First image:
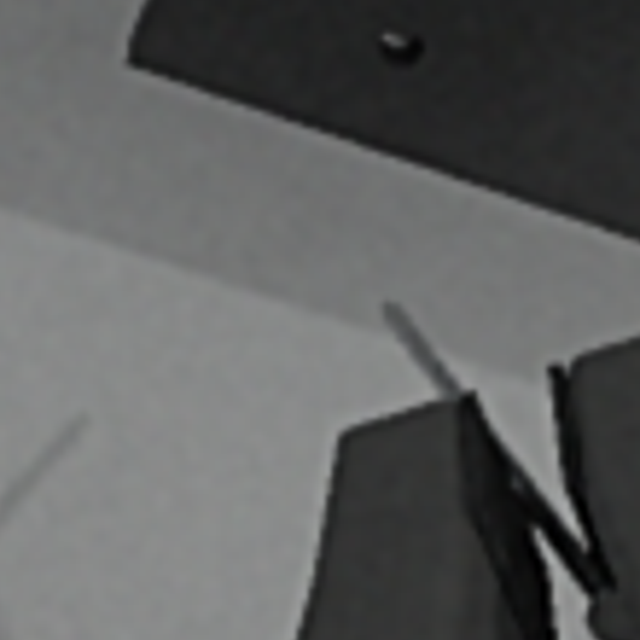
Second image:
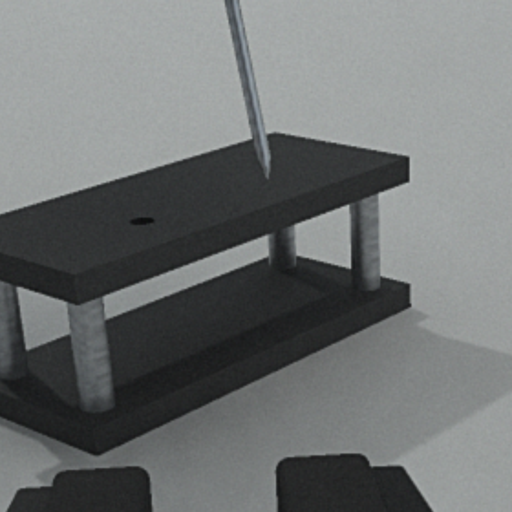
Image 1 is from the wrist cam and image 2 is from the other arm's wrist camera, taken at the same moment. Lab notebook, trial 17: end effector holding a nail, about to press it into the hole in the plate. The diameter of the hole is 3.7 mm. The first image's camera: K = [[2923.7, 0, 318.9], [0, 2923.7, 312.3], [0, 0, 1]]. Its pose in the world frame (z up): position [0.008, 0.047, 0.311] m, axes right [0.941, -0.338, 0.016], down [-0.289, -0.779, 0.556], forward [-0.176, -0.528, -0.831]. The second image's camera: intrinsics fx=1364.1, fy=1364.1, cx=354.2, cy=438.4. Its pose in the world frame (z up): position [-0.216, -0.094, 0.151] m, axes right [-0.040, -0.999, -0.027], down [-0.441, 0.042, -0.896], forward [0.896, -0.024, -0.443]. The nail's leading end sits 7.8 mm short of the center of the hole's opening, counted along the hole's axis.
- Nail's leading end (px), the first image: (384, 302)
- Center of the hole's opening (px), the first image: (401, 48)
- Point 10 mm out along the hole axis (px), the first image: (406, 107)
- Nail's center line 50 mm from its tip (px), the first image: (554, 531)
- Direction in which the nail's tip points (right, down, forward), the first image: [-0.22, -0.33, 0.92]
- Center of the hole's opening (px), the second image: (142, 221)
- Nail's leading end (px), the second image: (267, 179)
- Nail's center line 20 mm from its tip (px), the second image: (237, 31)
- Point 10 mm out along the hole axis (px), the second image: (135, 153)
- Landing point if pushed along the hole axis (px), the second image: (270, 233)
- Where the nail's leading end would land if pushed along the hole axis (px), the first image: (381, 253)
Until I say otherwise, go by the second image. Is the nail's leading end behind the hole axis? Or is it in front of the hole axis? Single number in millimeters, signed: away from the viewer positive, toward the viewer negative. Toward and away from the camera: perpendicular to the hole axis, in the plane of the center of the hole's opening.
-9.9
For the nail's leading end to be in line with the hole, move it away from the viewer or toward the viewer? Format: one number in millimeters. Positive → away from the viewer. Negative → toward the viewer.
9.9
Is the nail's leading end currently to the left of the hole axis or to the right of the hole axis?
Right
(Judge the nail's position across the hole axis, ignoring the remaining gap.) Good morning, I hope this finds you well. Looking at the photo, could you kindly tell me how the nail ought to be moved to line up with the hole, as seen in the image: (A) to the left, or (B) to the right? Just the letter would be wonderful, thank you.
A
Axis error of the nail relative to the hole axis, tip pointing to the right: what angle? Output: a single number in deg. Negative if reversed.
7.5
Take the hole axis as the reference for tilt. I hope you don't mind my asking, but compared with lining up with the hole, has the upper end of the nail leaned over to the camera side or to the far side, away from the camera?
Far side
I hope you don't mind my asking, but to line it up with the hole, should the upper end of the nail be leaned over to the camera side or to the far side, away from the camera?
Camera side
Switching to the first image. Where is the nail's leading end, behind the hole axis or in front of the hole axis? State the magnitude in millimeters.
Behind, 20.4 mm
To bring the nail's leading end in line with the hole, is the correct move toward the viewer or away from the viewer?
Toward
